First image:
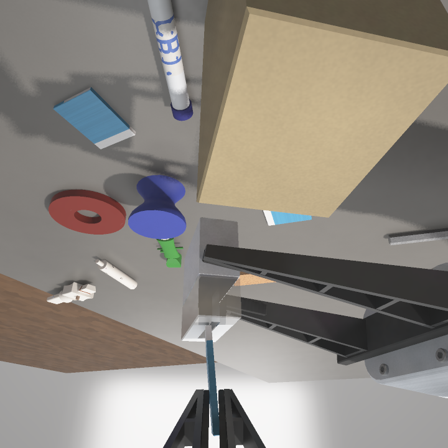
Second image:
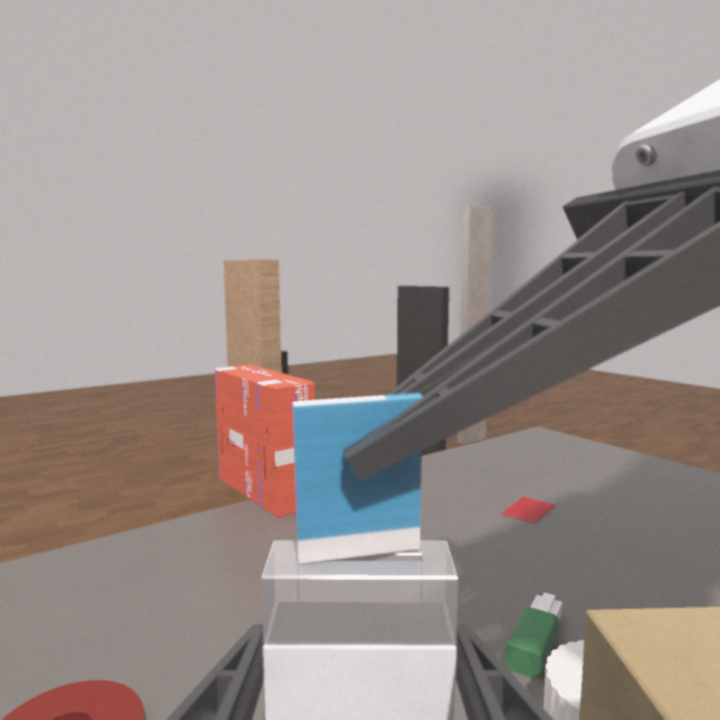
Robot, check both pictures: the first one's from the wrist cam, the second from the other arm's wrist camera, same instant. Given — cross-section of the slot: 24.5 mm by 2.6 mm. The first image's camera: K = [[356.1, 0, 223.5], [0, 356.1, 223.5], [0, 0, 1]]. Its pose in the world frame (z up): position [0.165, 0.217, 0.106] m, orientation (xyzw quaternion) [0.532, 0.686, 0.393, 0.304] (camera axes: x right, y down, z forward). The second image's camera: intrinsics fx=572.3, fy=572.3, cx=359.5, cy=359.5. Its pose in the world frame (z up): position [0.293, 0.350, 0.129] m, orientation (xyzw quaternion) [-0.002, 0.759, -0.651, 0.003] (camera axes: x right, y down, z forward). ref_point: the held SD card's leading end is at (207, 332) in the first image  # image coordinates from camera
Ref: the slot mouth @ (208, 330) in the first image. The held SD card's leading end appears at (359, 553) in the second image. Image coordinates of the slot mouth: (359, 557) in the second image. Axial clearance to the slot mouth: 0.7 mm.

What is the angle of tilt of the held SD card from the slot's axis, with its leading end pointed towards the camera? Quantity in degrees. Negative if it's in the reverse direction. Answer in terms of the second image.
-5

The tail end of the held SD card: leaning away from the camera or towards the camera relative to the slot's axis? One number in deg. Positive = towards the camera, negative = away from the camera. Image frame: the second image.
+5

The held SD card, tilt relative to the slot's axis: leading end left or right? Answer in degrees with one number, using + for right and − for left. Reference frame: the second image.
0

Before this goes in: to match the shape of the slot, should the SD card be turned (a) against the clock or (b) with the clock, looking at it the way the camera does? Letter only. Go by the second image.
b
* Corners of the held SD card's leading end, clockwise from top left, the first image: (205, 325), (211, 324), (210, 339), (204, 339)
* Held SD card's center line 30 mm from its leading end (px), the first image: (215, 427)
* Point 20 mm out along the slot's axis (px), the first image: (207, 391)
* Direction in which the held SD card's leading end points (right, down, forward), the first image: [-0.10, -0.87, 0.48]
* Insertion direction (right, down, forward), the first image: [-0.02, -0.86, 0.50]
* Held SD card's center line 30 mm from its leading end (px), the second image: (358, 409)
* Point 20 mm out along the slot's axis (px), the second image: (359, 459)
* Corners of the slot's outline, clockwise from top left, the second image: (298, 553), (421, 553), (422, 560), (296, 560)
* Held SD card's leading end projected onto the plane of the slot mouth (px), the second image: (359, 556)
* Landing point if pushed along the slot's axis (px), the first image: (207, 331)
